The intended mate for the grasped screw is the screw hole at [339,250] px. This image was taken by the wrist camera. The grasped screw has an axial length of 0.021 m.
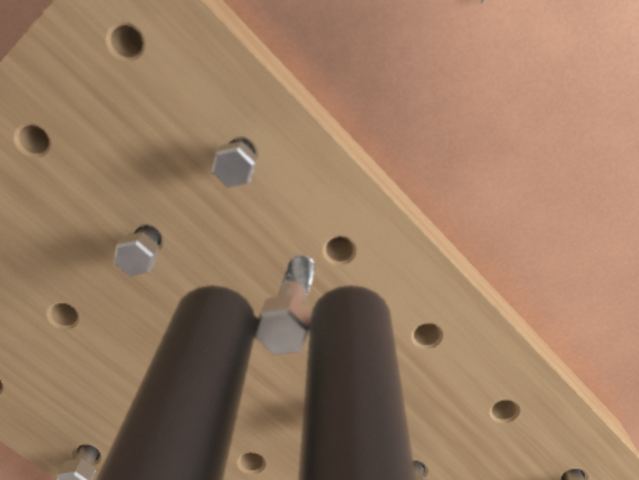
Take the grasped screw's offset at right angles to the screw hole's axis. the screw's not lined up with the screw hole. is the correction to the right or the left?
to the right
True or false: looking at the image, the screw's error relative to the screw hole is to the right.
False
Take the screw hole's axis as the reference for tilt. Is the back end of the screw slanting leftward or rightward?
It slants leftward.
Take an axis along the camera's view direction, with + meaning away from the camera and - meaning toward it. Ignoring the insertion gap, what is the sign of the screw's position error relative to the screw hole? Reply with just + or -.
-
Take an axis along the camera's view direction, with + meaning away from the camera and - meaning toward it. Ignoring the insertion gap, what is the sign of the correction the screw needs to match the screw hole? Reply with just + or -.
+
